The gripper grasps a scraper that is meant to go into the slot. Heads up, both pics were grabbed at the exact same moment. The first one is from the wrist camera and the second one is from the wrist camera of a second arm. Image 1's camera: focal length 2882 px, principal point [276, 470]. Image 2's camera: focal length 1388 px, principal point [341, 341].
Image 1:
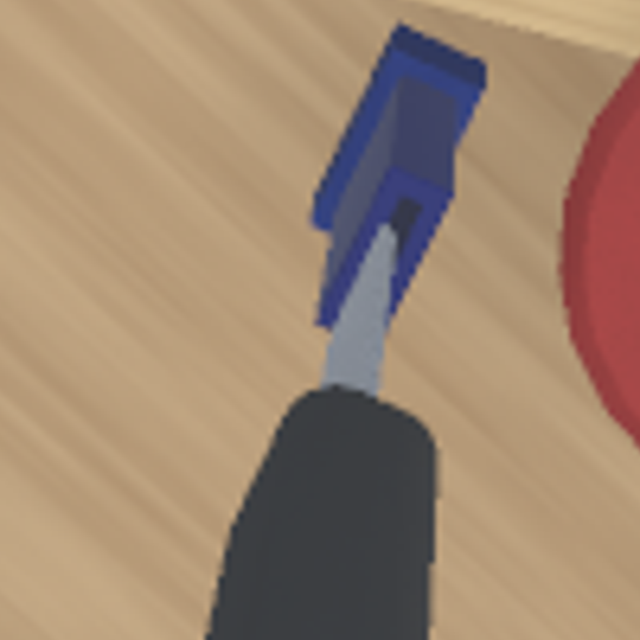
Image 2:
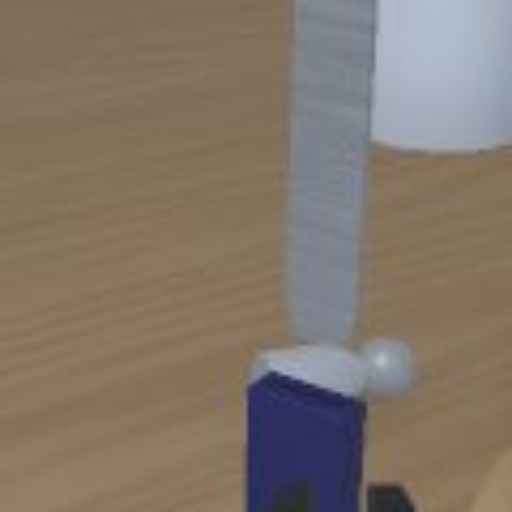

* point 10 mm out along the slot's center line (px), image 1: [380, 287]
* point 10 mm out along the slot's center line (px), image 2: [308, 343]
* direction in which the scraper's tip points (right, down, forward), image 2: [-0.05, 0.90, 0.44]
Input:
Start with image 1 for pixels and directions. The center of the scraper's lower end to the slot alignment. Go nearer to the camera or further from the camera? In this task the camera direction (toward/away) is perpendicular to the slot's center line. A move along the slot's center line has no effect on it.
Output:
further
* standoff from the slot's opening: 9.7 mm
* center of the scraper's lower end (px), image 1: [364, 269]
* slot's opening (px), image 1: [383, 260]
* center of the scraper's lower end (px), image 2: [320, 341]
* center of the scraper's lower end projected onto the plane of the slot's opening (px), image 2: [318, 390]
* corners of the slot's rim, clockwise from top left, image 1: [401, 194], [424, 205], [365, 324], [343, 313]
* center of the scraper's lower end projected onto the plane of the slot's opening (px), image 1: [368, 243]
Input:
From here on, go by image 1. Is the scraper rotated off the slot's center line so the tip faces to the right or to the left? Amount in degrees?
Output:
0°
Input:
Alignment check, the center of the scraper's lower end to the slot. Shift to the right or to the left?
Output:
right
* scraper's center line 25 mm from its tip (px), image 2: [326, 208]
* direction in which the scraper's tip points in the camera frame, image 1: [0.07, -0.36, 0.93]
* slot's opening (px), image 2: [306, 393]
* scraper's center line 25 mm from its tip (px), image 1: [354, 343]
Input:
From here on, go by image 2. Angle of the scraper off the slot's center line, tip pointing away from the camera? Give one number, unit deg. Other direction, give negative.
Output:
0
